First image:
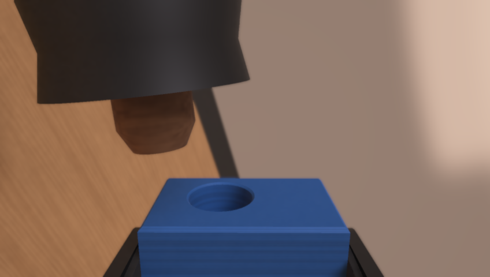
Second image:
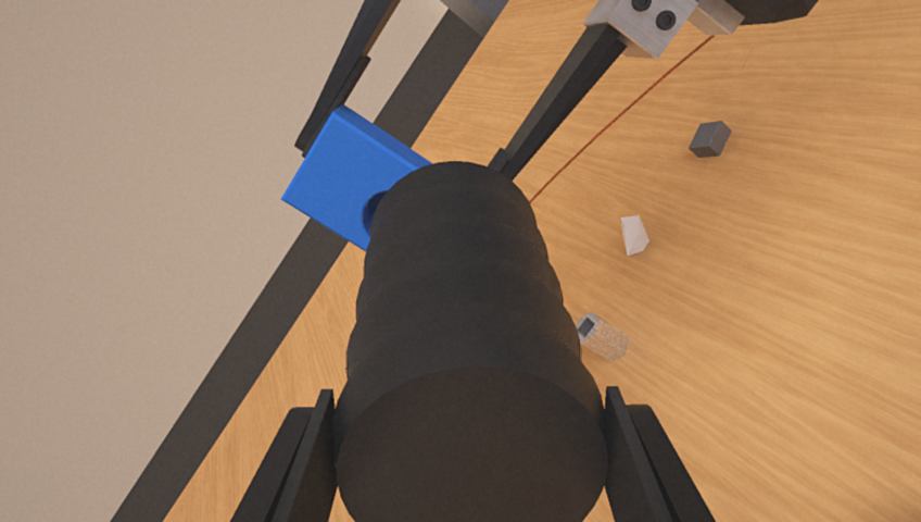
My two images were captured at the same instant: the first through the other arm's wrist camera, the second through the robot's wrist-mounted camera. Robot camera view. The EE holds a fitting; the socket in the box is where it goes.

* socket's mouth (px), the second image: (391, 220)
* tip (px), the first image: (160, 147)
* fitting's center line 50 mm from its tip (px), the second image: (461, 333)
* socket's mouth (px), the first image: (220, 195)
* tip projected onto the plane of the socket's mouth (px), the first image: (165, 223)

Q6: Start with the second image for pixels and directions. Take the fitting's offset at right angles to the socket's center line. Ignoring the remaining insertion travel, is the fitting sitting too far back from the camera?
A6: No.

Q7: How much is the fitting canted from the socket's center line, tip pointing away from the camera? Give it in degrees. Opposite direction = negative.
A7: -5

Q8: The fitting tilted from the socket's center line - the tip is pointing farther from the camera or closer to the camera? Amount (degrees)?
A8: closer, 5°
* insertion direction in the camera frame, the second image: [0.01, -0.36, 0.93]
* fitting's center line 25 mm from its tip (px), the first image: (140, 19)
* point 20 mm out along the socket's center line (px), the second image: (383, 245)
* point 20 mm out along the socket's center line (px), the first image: (219, 120)
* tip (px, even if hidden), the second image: (452, 220)

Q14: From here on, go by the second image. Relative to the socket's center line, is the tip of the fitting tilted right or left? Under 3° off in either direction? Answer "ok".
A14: left

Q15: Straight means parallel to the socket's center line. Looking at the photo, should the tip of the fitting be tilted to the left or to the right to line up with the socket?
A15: To the right.
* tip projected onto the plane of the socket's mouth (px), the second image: (453, 201)

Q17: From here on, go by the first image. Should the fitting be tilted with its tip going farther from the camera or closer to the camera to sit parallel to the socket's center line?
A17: farther

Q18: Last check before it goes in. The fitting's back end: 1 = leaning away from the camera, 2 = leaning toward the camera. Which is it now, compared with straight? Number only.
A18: 1
